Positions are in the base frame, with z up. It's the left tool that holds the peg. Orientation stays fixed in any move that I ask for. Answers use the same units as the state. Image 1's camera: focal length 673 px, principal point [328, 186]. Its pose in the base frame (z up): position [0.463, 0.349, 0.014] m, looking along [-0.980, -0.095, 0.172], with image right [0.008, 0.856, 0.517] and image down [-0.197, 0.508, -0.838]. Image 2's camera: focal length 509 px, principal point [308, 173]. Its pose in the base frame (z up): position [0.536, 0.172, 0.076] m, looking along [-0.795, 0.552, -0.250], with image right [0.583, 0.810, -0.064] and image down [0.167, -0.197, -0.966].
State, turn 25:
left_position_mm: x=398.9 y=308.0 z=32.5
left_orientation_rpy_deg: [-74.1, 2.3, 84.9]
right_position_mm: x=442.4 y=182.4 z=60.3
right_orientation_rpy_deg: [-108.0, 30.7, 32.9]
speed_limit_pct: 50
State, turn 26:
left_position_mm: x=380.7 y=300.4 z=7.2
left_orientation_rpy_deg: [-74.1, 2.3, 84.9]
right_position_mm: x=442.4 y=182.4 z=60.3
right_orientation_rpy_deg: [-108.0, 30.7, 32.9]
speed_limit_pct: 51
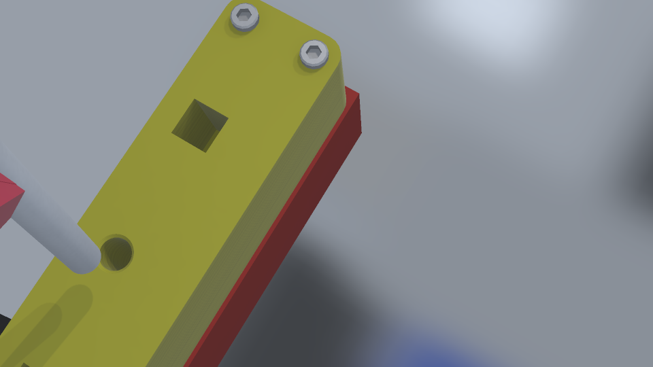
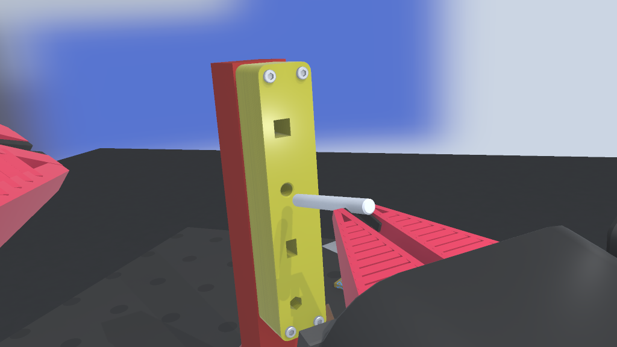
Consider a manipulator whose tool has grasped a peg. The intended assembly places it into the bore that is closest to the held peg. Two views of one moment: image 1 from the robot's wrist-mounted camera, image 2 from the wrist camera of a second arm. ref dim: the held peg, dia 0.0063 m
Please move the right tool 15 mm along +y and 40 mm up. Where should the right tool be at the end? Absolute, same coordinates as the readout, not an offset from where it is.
x=442.4 y=197.4 z=100.3
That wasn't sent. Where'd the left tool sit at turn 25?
x=398.9 y=308.0 z=32.5
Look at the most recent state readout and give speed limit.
51%
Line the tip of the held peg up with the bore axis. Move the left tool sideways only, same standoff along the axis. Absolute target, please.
x=380.7 y=300.4 z=10.1
